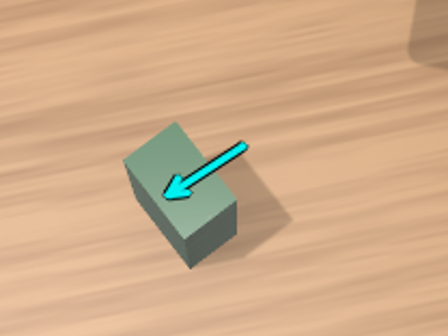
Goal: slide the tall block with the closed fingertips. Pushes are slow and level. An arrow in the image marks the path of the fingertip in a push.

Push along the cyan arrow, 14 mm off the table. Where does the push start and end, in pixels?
From (243, 146) to (168, 195)

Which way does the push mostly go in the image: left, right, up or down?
left

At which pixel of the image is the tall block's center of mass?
(183, 199)

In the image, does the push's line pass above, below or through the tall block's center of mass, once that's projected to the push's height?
Above it

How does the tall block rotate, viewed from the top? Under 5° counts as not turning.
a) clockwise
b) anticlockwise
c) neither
b
